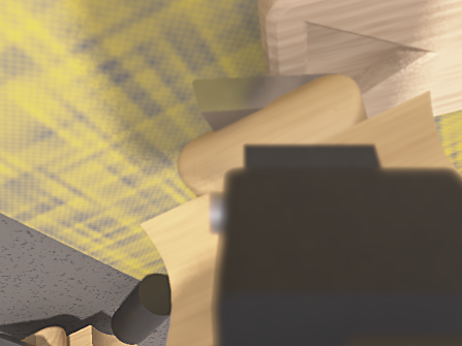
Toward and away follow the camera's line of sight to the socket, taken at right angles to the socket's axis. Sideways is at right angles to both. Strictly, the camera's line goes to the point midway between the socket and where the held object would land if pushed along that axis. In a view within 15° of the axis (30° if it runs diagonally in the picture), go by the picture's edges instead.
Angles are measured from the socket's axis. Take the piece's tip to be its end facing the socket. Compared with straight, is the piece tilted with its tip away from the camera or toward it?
It's tilted with its tip away from the camera.

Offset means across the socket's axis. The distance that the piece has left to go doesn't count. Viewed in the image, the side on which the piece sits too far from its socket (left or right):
Left

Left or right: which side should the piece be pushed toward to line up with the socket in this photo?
right

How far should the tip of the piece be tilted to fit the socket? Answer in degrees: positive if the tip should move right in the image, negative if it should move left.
+3°

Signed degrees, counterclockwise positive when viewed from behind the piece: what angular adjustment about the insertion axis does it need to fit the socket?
-14
